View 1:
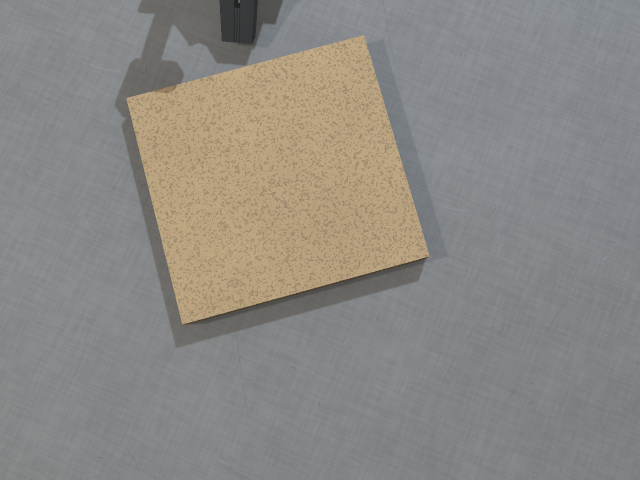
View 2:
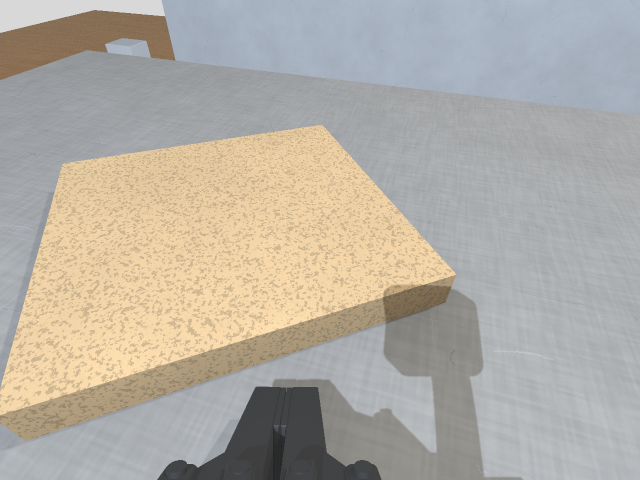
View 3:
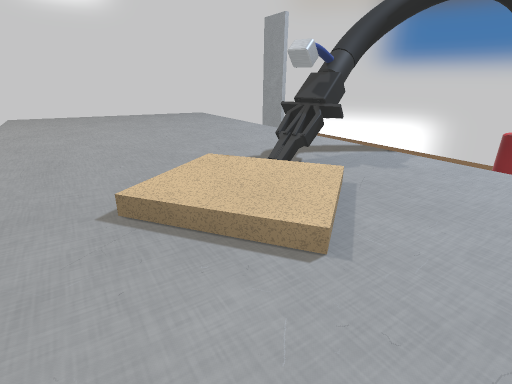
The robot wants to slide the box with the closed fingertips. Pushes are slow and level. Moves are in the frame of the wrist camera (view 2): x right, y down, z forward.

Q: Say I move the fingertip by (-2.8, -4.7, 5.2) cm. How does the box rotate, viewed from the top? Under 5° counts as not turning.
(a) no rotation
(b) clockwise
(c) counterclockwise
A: a
